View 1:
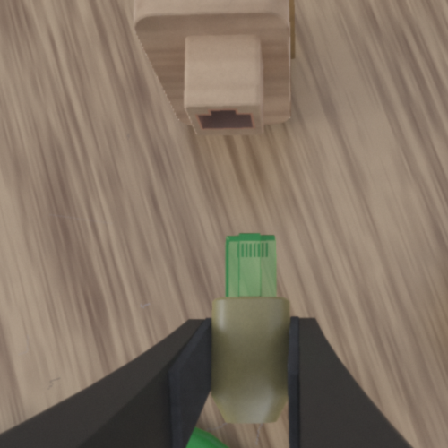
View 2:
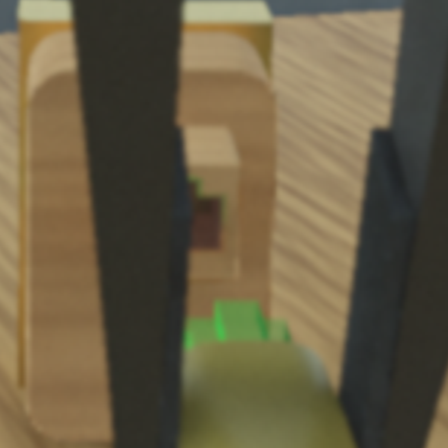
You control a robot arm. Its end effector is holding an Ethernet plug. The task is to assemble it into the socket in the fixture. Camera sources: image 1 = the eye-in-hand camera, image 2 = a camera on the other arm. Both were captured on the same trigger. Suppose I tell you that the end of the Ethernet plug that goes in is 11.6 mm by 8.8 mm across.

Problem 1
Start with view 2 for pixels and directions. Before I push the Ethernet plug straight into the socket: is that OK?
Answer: No. Move the Ethernet plug 4 mm left and 7 mm towards the camera. Then push it straight in.
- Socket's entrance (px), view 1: (226, 121)
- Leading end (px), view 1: (251, 238)
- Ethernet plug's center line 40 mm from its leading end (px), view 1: (251, 408)
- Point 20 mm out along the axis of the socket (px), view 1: (225, 201)
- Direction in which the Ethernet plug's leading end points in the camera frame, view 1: [-0.01, -0.98, 0.17]
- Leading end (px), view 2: (235, 343)
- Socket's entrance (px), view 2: (175, 223)
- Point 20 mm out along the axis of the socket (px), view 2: (185, 275)
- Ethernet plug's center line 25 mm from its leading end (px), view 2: (256, 433)
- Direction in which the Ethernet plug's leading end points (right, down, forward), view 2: [-0.05, -0.29, 0.96]
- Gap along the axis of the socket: 27 mm
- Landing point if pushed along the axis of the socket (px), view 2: (216, 264)
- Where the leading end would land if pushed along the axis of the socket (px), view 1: (251, 131)

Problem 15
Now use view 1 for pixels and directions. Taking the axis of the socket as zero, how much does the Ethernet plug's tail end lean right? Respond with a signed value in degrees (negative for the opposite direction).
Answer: 0

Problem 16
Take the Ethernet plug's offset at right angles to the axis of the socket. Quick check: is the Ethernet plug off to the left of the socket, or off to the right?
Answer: It's off to the right.

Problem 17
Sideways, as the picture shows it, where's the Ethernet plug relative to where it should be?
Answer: Too far right
